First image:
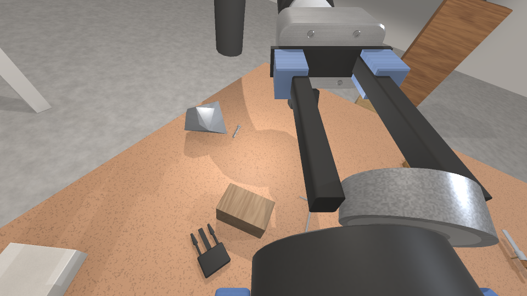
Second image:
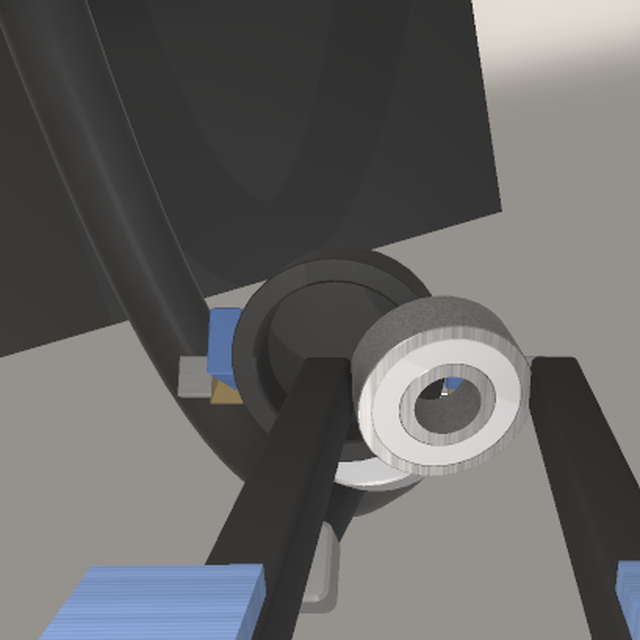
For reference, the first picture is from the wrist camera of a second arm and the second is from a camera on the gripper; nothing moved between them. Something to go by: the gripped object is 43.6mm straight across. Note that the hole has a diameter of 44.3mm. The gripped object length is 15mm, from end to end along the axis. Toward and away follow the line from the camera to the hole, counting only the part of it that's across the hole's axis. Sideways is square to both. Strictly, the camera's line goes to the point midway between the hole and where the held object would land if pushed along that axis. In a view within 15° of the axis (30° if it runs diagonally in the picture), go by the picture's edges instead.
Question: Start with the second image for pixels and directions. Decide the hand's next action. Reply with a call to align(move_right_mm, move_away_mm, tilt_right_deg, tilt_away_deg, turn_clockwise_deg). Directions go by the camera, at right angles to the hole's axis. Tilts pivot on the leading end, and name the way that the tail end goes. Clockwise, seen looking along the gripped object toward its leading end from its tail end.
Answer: align(-24.5, 7.0, -16, -12, 0)
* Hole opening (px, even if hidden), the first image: [340, 259]
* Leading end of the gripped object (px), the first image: [403, 232]
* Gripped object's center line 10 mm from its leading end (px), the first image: [400, 204]
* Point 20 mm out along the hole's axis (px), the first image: [325, 202]
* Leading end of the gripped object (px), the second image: [434, 372]
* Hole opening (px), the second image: [339, 365]
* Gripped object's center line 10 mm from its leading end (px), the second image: [443, 394]
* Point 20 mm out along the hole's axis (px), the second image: [328, 388]
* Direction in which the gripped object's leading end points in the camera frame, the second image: [-0.24, -0.55, 0.80]
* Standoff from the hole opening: 8.8 mm
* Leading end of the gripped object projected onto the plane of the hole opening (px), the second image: [434, 363]
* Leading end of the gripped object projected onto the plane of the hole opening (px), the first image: [418, 259]
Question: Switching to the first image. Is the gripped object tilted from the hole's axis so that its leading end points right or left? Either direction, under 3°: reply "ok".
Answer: Left
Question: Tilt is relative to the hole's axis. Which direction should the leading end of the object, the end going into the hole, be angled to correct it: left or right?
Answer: right
